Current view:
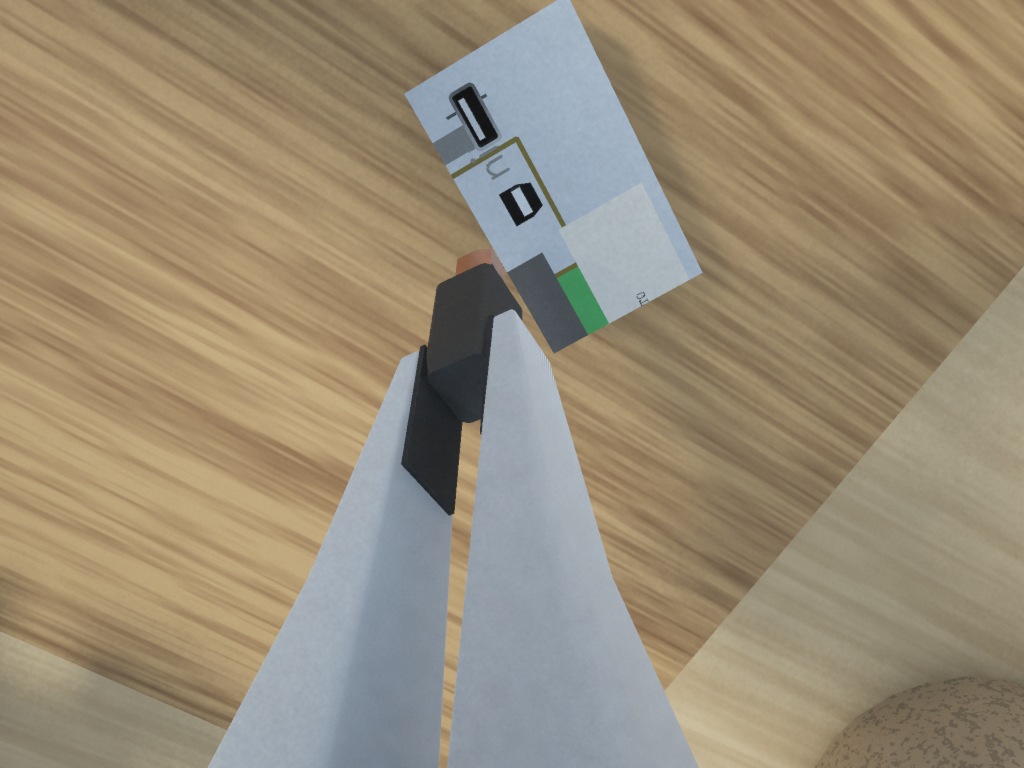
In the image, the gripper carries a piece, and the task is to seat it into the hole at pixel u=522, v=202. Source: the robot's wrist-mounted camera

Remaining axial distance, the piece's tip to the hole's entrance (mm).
Hard to tell from nearly end-on: about 11 to 31 mm. A look from the side would help.

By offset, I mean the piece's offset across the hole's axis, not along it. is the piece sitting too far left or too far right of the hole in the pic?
too far left

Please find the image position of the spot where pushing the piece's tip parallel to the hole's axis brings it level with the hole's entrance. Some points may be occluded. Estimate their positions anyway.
x=481, y=244

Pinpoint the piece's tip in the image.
x=482, y=265

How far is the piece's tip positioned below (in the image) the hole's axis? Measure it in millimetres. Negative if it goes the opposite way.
9.7

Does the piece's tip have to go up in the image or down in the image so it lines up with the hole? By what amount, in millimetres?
9.7 mm up

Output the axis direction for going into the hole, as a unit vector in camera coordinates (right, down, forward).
[-0.04, -0.34, 0.94]

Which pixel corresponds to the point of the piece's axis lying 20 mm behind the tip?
x=478, y=324

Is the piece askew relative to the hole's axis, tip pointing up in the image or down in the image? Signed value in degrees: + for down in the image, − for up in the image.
-21.0

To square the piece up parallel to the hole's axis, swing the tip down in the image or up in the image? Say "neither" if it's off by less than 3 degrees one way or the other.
Down

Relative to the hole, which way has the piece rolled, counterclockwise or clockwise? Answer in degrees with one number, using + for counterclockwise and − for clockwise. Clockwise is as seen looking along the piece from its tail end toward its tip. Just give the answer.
0.0

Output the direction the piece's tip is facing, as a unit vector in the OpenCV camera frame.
[0.02, -0.66, 0.75]

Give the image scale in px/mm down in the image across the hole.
4.4
